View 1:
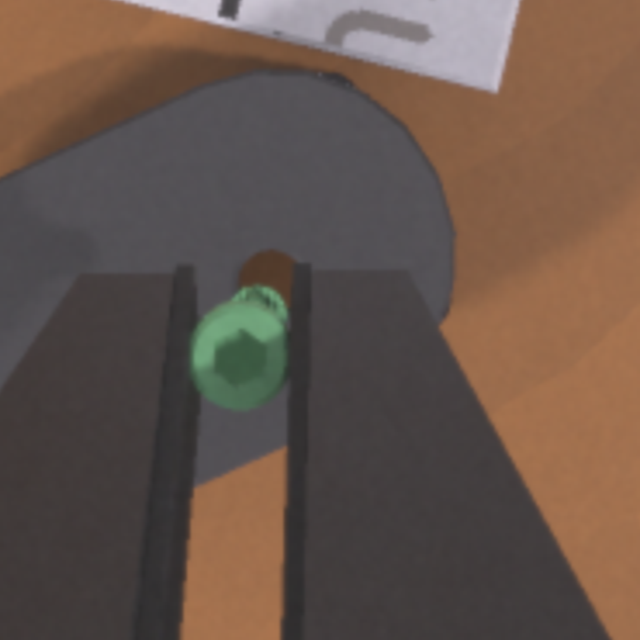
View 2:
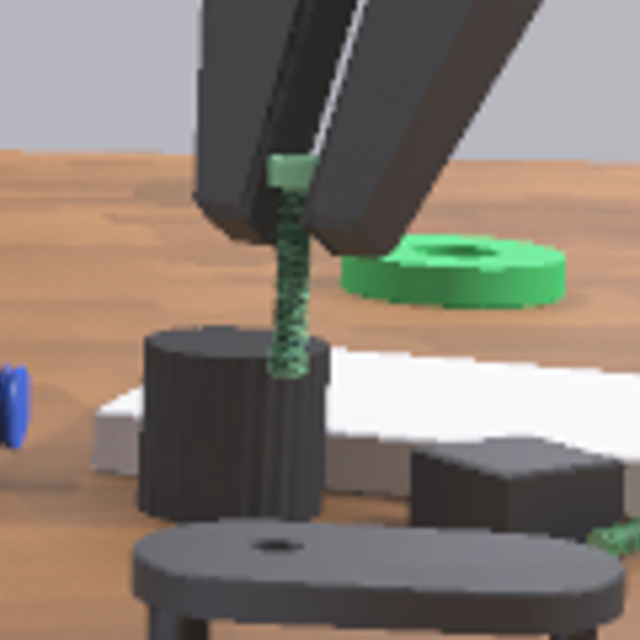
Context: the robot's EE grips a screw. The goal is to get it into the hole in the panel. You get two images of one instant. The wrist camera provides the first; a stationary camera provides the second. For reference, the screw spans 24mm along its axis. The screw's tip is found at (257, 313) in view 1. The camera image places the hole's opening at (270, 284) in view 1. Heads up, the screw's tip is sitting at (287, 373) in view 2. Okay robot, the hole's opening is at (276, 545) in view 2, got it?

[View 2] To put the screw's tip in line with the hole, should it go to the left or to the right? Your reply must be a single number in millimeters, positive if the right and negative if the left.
-0.2
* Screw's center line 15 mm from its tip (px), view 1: (246, 340)
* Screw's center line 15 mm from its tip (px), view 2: (294, 235)
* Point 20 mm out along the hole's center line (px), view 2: (285, 362)
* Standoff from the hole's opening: 18.8 mm
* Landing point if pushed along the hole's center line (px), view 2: (278, 545)
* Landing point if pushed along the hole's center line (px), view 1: (268, 287)
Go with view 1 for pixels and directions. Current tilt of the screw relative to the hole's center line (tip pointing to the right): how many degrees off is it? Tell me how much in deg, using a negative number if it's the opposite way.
0
